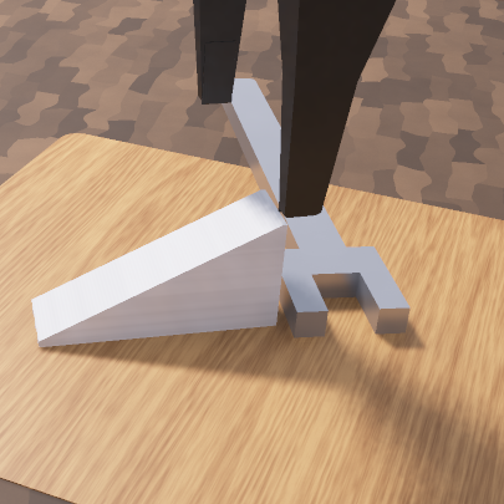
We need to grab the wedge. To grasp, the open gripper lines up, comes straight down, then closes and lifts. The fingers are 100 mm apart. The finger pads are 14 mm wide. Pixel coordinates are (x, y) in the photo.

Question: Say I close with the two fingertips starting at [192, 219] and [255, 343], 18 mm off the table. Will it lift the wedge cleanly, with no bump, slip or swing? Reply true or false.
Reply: true
